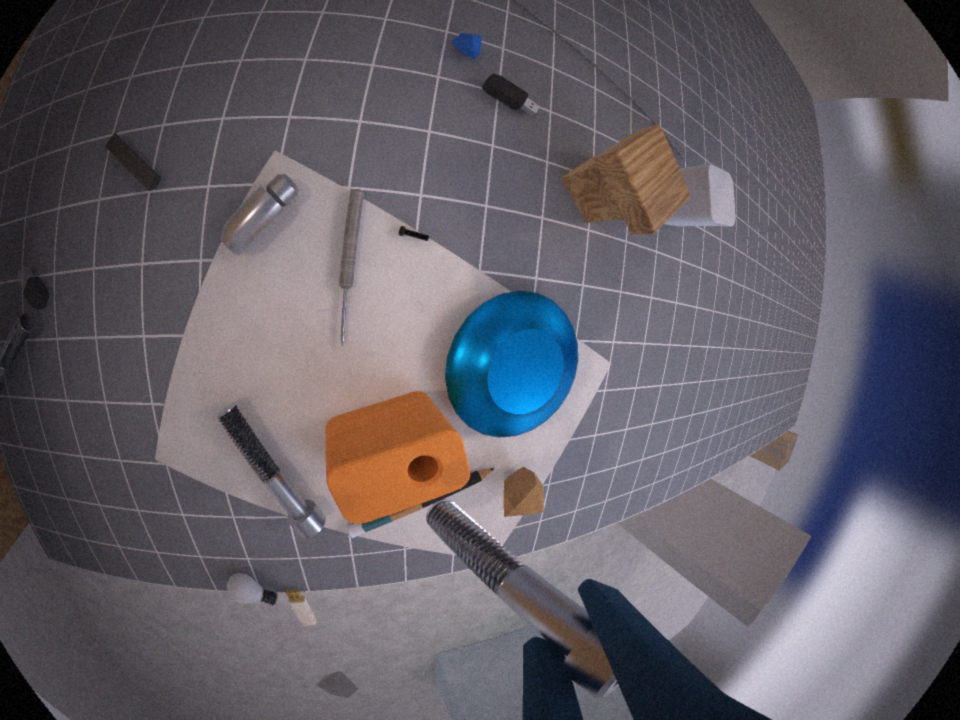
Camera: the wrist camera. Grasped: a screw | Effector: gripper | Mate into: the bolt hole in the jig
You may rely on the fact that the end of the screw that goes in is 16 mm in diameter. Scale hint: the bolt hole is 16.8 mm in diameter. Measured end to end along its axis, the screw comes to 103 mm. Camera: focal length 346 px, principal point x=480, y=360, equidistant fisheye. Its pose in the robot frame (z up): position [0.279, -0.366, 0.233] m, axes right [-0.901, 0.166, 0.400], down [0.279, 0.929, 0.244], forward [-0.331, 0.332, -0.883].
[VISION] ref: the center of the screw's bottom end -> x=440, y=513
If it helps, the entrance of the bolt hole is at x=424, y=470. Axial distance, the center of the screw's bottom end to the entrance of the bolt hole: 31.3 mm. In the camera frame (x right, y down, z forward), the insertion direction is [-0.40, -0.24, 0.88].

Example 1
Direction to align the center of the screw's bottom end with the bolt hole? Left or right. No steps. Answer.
Right
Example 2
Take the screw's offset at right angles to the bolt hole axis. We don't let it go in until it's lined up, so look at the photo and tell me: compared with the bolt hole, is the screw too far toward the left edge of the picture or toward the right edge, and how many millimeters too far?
Toward the left edge, 2 mm
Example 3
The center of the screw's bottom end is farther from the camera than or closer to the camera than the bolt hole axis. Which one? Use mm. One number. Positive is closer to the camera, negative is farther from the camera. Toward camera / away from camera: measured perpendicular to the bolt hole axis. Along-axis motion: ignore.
-3
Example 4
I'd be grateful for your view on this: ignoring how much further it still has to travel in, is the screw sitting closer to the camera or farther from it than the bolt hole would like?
farther
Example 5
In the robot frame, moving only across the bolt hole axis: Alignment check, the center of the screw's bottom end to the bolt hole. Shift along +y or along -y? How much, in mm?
3 mm -y
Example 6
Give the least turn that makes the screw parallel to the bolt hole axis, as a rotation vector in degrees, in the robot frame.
[0, 12, 0]
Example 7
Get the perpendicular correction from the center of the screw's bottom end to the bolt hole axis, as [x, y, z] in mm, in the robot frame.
[-2.0, -3.4, 0.0]
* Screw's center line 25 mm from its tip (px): x=471, y=543
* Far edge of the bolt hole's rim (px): x=429, y=482
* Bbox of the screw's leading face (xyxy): [426, 499, 454, 526]
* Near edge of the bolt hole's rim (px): x=418, y=458
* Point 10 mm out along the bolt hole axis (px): x=429, y=481
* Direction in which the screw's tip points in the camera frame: [-0.58, -0.18, 0.80]
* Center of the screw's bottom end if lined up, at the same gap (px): x=442, y=506
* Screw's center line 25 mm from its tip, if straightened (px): x=460, y=549
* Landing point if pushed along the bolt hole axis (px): x=422, y=477
